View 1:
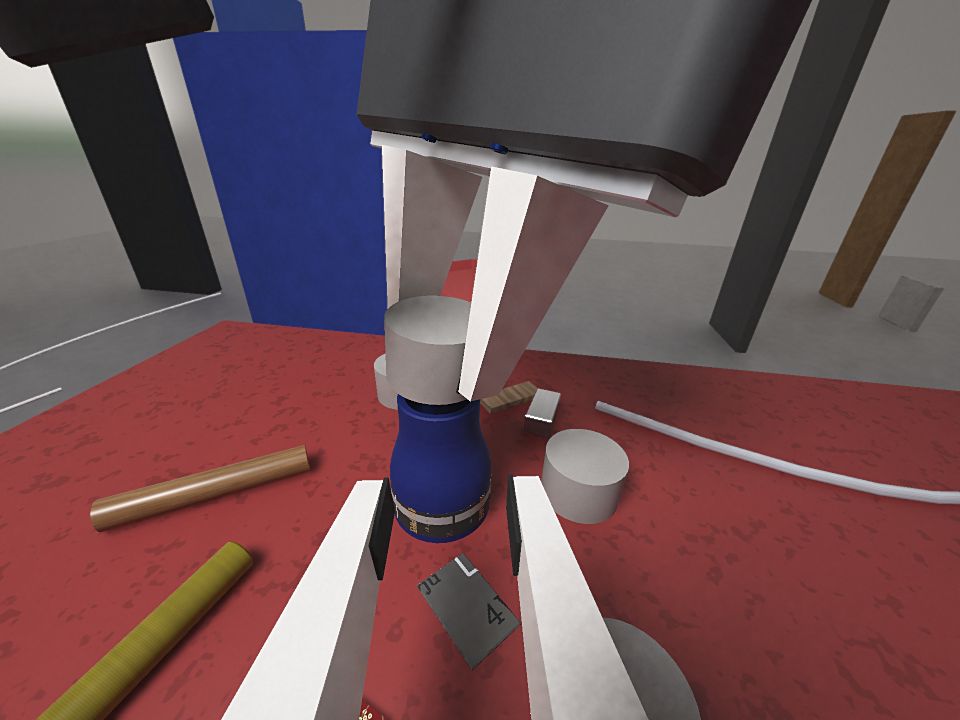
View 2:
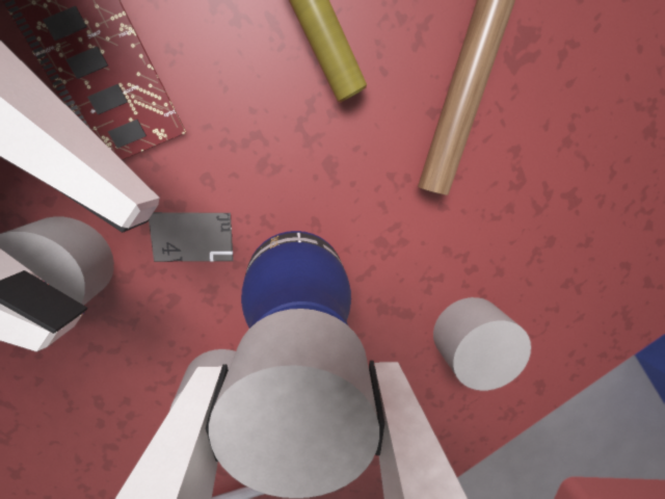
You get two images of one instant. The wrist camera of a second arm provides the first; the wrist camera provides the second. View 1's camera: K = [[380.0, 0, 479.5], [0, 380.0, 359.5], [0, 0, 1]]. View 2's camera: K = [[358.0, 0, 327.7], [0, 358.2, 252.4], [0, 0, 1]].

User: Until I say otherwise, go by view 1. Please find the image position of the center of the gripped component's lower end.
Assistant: (436, 374)
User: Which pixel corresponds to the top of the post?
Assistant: (438, 394)
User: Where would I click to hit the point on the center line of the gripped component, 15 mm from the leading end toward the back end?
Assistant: (437, 342)
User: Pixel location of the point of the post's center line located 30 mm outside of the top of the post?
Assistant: (436, 329)
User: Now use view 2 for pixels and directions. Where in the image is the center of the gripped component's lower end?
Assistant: (301, 367)
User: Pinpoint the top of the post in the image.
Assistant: (300, 350)
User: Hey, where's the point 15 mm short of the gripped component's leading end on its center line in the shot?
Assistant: (297, 403)
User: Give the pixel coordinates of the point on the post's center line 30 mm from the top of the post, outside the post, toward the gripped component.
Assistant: (305, 419)
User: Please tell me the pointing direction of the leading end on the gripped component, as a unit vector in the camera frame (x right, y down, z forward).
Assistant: [-0.01, -0.33, 0.94]
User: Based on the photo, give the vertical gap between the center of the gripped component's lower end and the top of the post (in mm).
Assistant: 10
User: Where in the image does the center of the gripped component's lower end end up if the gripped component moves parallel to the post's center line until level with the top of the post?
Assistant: (300, 347)
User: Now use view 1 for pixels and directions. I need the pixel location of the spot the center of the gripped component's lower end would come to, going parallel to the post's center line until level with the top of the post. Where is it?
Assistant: (436, 395)
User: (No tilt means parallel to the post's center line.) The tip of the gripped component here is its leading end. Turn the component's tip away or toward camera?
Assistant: toward
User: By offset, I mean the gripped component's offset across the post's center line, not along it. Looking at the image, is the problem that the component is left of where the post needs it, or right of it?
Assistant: It's left of it.
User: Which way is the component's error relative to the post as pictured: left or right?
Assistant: Left
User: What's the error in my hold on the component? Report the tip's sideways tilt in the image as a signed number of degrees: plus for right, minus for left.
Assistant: -4°
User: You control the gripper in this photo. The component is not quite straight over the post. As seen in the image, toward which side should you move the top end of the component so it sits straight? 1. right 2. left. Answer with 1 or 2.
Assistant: 2
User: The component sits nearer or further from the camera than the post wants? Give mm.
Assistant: Nearer, 1 mm.
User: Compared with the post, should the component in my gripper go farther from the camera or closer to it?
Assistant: It should go farther from the camera.
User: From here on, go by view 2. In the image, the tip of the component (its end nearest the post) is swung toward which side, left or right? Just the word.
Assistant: right
